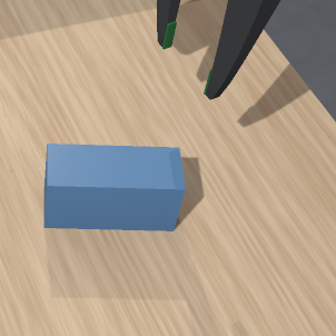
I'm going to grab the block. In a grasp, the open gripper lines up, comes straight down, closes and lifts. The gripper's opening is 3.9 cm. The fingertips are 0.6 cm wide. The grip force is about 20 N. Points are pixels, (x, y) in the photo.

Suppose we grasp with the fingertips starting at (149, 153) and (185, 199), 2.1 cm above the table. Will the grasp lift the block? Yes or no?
No
